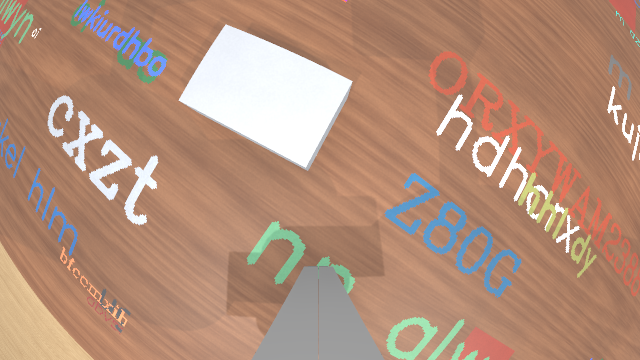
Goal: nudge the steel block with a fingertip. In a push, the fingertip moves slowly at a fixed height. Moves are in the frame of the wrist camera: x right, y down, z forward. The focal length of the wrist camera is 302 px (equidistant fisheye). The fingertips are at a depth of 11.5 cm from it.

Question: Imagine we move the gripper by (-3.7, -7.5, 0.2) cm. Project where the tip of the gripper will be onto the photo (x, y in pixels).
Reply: (228, 89)

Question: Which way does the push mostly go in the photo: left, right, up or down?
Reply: up

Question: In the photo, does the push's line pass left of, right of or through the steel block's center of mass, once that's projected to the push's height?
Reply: Left of it

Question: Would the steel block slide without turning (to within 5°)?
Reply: No
